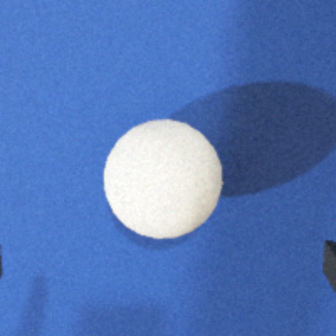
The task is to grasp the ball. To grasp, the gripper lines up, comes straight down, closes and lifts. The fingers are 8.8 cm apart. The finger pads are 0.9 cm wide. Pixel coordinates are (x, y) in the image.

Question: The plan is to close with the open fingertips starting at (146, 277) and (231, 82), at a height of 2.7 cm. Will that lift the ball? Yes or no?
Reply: Yes
